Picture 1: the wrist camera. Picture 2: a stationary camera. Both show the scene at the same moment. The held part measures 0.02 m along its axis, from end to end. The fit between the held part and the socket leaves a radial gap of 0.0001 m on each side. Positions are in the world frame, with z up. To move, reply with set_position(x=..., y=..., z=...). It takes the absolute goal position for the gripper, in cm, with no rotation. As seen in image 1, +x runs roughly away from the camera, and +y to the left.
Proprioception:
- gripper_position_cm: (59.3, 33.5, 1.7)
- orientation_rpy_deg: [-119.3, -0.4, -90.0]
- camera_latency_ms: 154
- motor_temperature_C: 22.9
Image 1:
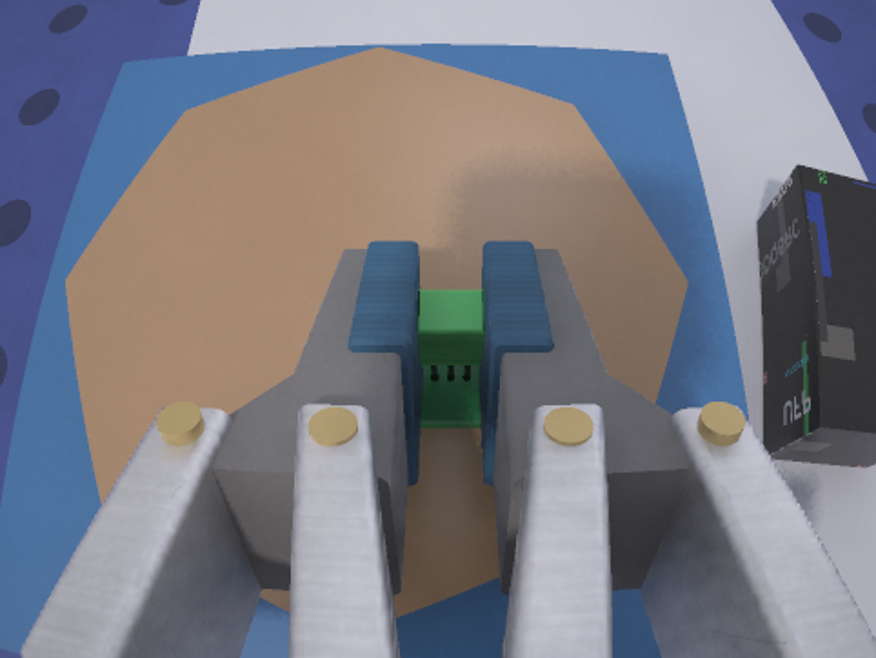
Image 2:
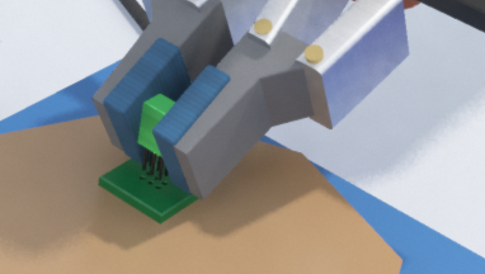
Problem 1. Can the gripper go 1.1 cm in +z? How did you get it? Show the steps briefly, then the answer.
Now at (59.3, 33.5, 1.7)
Move by (0.0, 0.0, 1.1)
x: 59.3 + 0.0 = 59.3
y: 33.5 + 0.0 = 33.5
z: 1.7 + 1.1 = 2.8
Final answer: set_position(x=59.3, y=33.5, z=2.8)

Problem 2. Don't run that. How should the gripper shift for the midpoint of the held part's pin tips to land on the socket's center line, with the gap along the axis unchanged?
set_position(x=59.3, y=33.5, z=1.7)
